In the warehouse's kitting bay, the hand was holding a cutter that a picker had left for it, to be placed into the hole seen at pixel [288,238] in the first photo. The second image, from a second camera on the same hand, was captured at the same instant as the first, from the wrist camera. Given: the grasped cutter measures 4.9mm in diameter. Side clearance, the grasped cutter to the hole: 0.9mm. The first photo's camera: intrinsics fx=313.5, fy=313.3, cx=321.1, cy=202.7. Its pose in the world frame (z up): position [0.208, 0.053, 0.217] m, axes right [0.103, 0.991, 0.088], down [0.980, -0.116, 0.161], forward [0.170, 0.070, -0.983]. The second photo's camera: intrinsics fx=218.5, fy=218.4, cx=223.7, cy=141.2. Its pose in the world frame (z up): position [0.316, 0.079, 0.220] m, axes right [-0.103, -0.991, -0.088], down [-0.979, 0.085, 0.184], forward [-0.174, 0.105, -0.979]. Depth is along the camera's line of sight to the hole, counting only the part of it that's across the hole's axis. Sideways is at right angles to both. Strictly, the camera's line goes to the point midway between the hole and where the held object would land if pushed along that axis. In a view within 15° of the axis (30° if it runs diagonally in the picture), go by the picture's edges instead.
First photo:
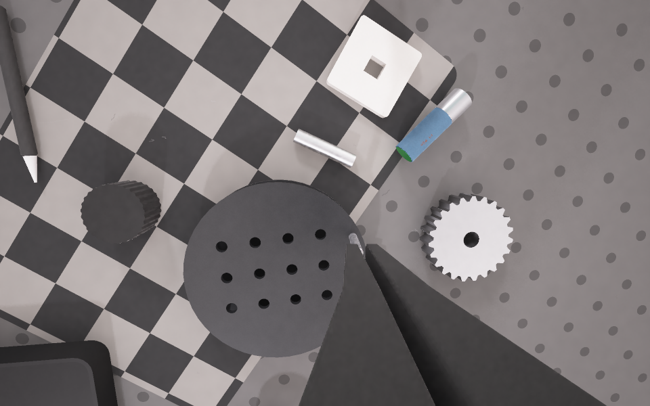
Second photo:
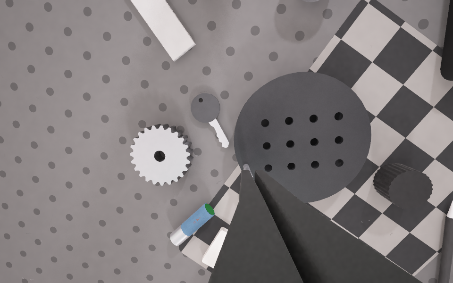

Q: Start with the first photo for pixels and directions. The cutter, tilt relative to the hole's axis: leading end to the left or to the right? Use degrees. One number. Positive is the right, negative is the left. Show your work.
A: Leading end at [352, 236]
10 mm back along its center line: [354, 241]
If it were straight, that would be at [356, 241]
The difference has a component of 1.6 px to the left
At about 1.77 px/mm, that's 1.6 / 1.77 = 0.9 mm
Its rear end leans asin(0.9 / 10) = 5° that way, so its leading end points to the right
So: +5
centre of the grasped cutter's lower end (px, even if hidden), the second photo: [245, 166]
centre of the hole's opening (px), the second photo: [291, 166]
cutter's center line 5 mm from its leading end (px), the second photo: [246, 168]
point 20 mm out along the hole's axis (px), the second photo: [297, 174]
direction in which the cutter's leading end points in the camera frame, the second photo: [0.00, -0.17, 0.98]
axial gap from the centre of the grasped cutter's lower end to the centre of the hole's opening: 1.6 mm
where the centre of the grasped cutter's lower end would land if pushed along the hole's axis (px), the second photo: [245, 165]
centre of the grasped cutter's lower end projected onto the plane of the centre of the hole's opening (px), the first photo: [352, 236]
